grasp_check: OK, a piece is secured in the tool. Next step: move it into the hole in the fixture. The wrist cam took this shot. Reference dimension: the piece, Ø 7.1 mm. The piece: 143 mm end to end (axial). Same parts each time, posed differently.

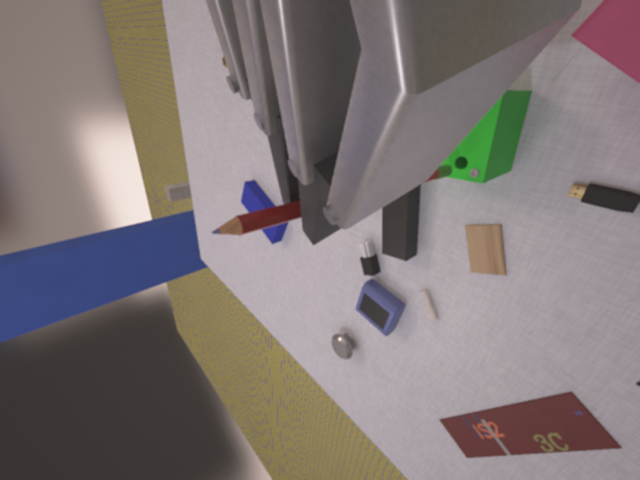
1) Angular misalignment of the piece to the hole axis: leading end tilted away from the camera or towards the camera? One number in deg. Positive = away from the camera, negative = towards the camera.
-1
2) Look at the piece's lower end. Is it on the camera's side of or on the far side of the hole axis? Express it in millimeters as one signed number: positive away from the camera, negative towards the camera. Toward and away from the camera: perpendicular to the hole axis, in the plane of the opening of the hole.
3.6
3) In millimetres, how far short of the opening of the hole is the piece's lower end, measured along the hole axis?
11.1 mm

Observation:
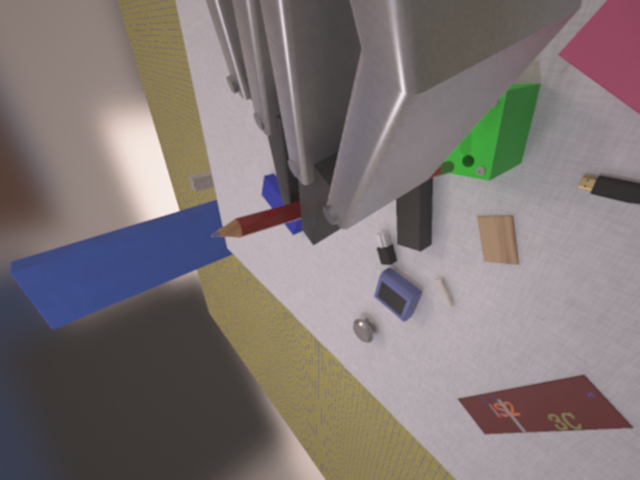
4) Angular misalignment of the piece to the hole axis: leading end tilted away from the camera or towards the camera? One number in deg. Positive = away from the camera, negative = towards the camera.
3
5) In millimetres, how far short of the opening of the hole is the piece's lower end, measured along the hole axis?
20.6 mm

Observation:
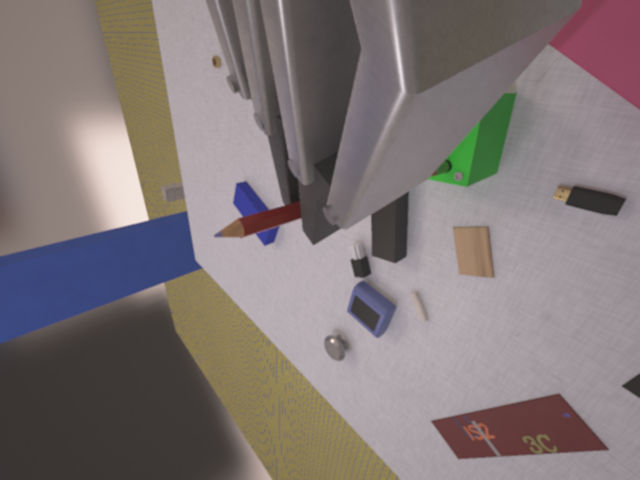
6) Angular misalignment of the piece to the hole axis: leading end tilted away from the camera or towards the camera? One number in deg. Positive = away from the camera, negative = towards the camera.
0
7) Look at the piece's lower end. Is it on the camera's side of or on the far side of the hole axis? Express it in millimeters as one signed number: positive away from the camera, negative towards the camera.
0.0
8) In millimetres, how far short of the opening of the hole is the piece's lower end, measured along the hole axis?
2.2 mm

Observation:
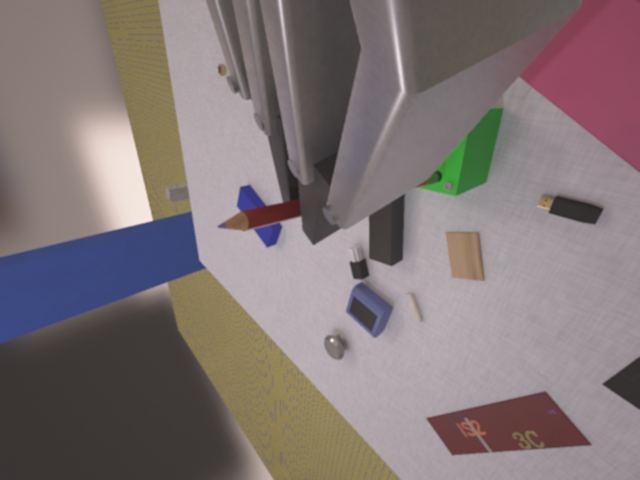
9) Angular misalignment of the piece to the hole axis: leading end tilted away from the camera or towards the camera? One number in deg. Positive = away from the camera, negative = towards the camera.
5
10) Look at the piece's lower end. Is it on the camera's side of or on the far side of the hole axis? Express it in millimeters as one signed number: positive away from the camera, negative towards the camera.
-2.7
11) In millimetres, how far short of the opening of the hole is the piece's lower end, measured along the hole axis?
8.3 mm

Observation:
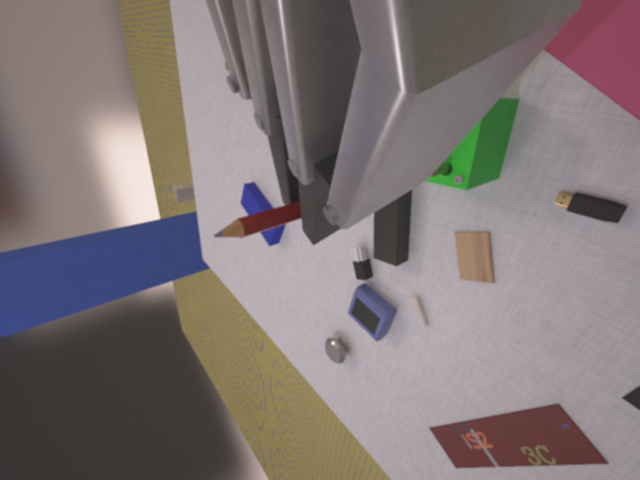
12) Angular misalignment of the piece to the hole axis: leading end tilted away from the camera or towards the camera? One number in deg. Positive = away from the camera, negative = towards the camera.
1
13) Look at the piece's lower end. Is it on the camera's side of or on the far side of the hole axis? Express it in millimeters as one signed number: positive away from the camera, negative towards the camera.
-0.8
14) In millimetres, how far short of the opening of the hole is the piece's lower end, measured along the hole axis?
3.5 mm

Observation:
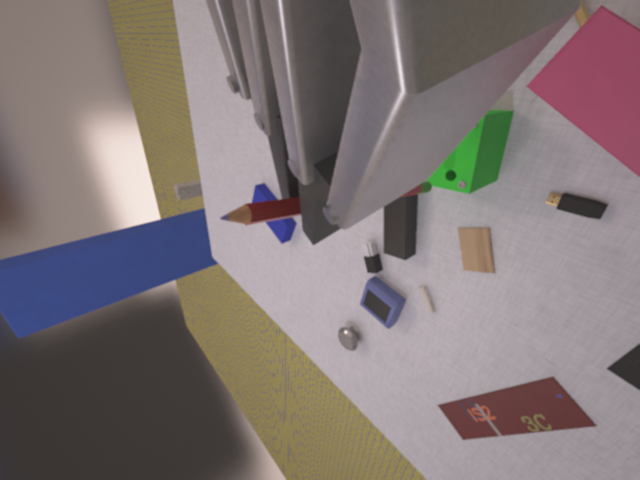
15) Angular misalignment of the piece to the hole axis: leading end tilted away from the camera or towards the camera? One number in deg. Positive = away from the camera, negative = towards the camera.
10
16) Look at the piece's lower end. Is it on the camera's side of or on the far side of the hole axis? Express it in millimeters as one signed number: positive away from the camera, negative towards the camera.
0.5
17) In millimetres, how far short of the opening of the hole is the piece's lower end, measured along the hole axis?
30.1 mm

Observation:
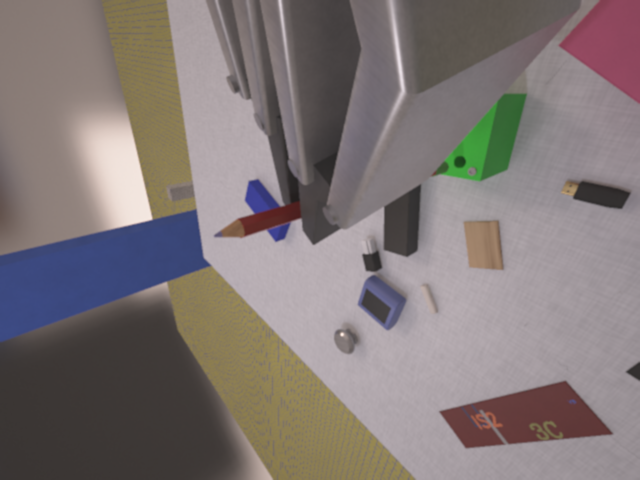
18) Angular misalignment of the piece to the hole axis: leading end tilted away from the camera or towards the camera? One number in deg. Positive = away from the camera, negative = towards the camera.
0
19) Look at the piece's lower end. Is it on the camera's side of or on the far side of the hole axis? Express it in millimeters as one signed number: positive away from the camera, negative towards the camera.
0.0
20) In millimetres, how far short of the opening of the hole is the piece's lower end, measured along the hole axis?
20.6 mm
